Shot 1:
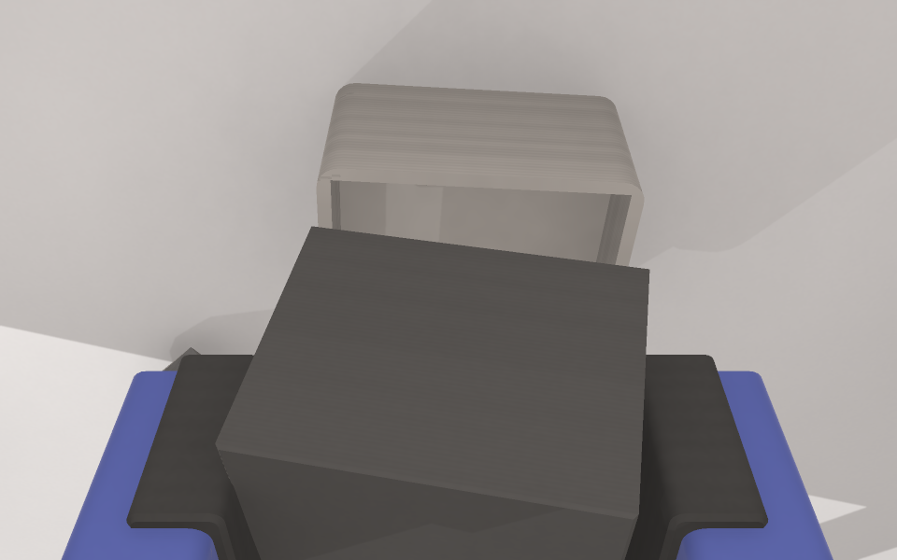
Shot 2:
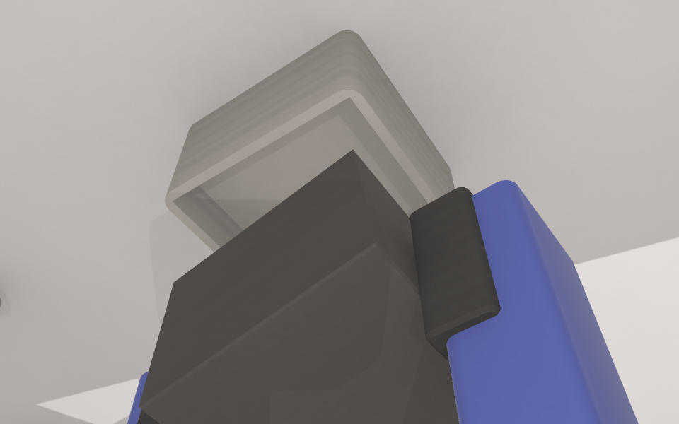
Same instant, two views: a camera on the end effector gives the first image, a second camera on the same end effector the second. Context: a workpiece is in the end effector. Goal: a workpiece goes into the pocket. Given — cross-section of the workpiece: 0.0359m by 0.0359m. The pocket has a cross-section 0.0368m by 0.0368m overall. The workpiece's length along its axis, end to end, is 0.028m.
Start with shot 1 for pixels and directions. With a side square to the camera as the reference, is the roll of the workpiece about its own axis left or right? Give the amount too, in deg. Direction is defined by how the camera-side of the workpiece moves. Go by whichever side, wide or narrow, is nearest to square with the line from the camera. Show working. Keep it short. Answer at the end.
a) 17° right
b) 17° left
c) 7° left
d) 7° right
Across its leading end, its midline runs from (331, 330) to (625, 372)
Square to the camera, that would run from (330, 318) to (621, 383)
So it's rolled about 7° left
So: c
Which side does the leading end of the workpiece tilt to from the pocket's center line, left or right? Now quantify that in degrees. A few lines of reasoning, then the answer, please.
Leading end at (474, 351)
20 mm back along its center line: (442, 499)
If it were straight, that would be at (479, 489)
The difference has a component of 37.7 px left
At about 9.67 px/mm, that's 37.7 / 9.67 = 3.9 mm
Its back end leans asin(3.9 / 20) = 11° that way, so its leading end points right
So: right, 11°
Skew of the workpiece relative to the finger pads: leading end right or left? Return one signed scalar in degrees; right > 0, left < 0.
11
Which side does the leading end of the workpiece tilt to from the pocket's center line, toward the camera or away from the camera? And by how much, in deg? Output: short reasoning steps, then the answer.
If it were straight, the workpiece would be seen about 45° from end-on
It's seen about 52° from end-on
Its back end leans 52 - 45 = 7° away from the camera, so its leading end points toward the camera
So: toward, 7°
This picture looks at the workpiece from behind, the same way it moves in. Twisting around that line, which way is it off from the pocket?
Counterclockwise.
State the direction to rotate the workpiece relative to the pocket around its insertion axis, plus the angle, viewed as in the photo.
clockwise, 3°
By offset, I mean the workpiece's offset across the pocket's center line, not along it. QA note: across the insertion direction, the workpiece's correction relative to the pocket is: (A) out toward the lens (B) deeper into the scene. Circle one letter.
B
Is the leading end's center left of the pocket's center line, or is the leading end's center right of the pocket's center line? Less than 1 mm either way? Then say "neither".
neither
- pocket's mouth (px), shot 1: (470, 301)
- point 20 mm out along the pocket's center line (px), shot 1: (474, 413)
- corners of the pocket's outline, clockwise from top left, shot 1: (330, 180), (631, 195), (583, 398), (337, 388)
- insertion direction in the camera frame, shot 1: [0.00, -0.64, 0.77]
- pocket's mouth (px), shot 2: (319, 224)
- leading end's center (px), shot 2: (331, 291)
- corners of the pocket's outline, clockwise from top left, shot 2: (172, 201), (349, 96), (459, 245), (297, 319)
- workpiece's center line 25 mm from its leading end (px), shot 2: (343, 399)
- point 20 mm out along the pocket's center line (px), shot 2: (316, 307)
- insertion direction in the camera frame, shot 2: [0.00, -0.63, 0.78]
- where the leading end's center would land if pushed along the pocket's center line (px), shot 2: (332, 237)
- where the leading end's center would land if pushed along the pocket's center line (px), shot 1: (472, 279)
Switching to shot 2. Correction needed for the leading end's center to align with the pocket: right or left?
left
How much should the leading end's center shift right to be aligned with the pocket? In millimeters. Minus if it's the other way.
-2.3
